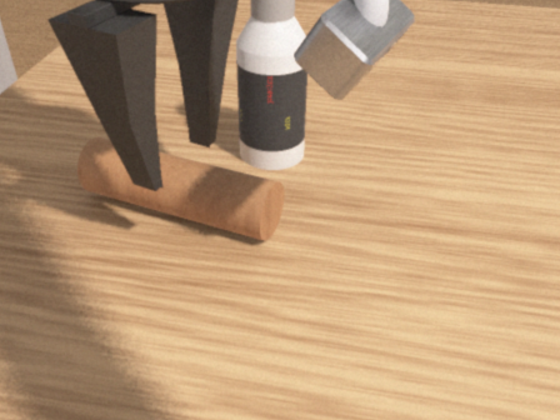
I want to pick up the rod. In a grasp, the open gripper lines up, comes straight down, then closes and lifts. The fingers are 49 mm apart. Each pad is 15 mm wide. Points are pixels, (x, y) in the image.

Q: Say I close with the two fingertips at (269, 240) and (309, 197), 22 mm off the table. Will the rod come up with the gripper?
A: No
